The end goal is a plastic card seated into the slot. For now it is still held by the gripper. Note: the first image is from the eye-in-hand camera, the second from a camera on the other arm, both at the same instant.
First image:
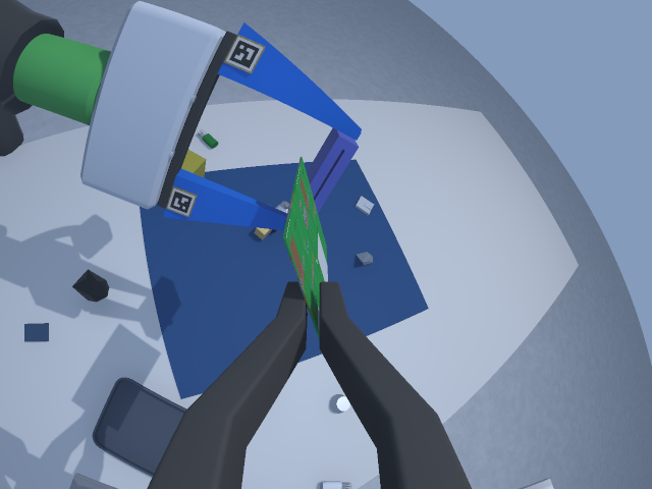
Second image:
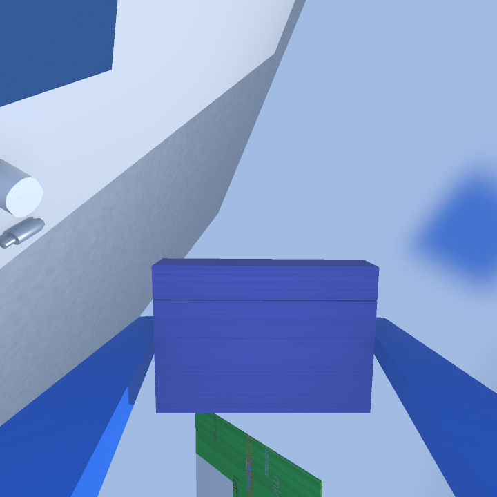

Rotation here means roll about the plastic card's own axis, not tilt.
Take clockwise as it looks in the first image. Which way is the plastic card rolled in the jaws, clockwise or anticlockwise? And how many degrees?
Anticlockwise, 14 degrees
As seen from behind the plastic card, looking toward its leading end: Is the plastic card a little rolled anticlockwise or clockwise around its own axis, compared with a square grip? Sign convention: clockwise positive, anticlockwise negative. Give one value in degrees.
-14
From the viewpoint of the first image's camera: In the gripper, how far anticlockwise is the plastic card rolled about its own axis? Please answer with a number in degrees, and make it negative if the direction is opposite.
+14
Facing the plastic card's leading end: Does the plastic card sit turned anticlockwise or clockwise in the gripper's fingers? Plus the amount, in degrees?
Clockwise, 14 degrees
